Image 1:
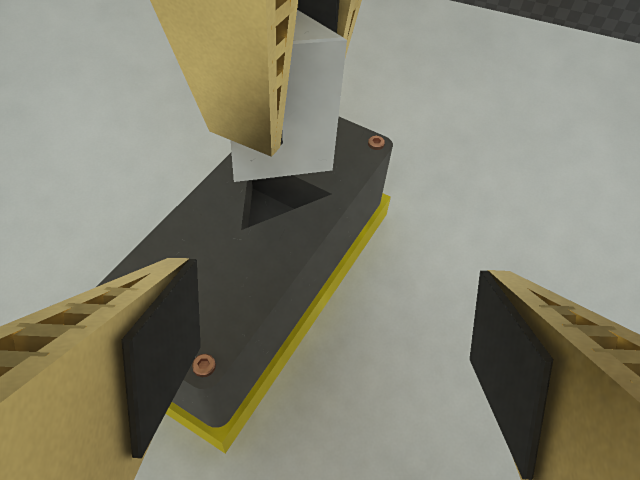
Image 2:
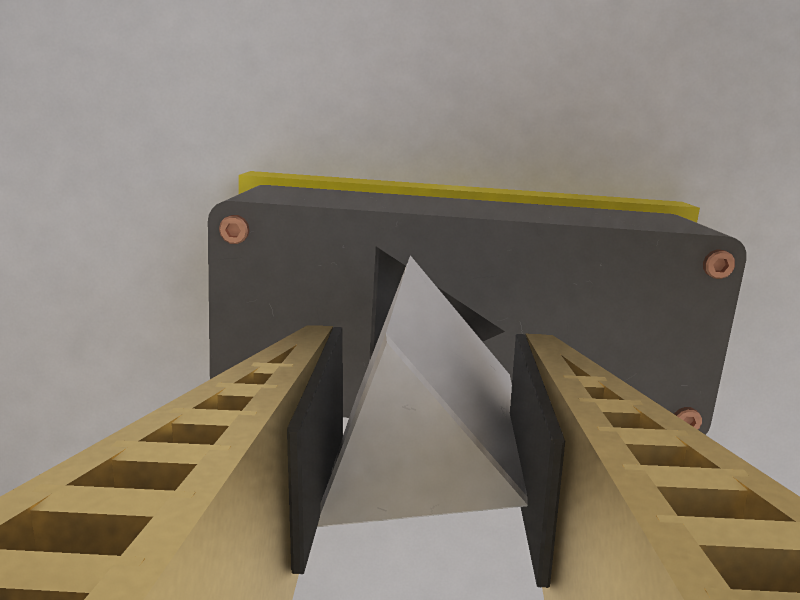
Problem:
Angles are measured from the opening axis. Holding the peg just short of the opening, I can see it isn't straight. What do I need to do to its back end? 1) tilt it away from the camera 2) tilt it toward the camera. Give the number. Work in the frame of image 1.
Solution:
2
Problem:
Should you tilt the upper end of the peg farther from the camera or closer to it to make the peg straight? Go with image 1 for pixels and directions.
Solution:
closer
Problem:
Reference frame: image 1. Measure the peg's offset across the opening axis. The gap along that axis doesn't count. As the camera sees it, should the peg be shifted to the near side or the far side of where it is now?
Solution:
the far side
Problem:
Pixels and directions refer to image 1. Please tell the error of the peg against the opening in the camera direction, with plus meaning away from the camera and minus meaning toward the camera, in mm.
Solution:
-2.9 mm
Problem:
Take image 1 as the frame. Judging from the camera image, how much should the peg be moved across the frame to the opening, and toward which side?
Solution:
1.4 mm toward the left
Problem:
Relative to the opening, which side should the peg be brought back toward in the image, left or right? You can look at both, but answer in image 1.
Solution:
Left
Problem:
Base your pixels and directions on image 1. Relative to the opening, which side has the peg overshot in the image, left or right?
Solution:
Right
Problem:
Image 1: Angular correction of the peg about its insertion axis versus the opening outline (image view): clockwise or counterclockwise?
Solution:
counterclockwise
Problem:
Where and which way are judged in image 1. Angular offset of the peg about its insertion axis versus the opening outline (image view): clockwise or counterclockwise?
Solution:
clockwise
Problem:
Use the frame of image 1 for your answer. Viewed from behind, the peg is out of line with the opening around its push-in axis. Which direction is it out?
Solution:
Clockwise
